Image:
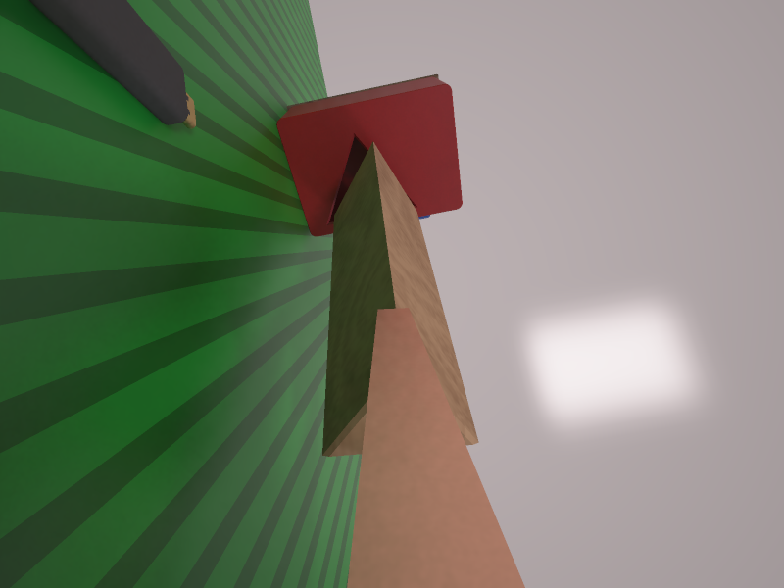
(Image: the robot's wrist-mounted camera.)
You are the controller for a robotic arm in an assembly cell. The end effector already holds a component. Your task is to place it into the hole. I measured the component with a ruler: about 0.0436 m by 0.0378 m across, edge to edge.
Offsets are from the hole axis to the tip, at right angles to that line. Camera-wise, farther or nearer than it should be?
Nearer
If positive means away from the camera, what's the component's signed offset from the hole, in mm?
-1 mm
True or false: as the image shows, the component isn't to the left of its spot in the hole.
True
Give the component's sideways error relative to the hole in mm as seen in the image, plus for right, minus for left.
+4 mm
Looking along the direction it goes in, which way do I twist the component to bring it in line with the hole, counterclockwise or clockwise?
Twist it 9° counterclockwise.
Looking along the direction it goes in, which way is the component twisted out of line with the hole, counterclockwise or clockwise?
It's twisted 9° clockwise out of line.
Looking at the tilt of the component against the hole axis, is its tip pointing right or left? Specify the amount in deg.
1° left
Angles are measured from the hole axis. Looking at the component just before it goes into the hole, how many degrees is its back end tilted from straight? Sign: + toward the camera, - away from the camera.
-8°
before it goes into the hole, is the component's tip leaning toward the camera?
yes
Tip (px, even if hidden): (374, 190)
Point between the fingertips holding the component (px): (394, 381)
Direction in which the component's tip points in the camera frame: [-0.08, -0.64, 0.77]
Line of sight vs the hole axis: 18°
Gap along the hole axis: 5 mm
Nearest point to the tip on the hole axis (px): (366, 193)
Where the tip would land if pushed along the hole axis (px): (374, 187)
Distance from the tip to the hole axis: 5 mm
